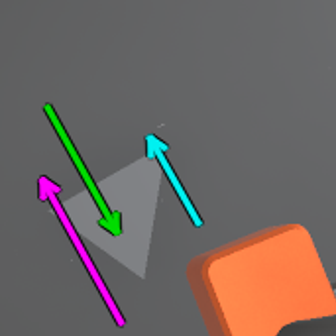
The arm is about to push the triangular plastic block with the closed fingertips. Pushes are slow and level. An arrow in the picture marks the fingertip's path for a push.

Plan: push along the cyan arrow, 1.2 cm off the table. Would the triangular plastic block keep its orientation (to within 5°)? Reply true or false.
false
